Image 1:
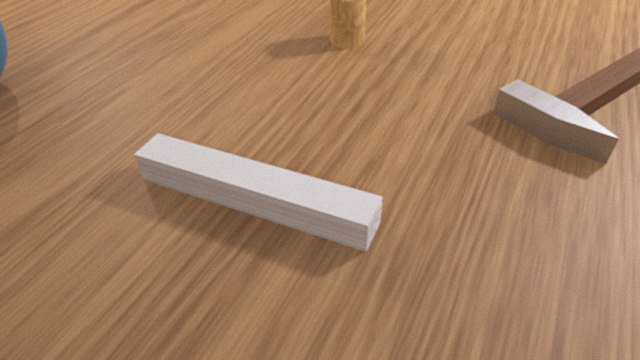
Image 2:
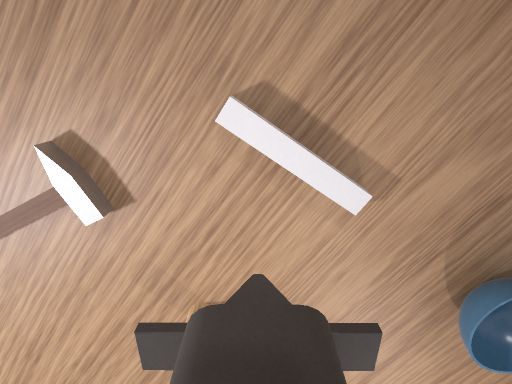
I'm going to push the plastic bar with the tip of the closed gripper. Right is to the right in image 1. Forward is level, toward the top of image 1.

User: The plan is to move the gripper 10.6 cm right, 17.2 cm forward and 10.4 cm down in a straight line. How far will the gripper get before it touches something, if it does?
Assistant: All the way
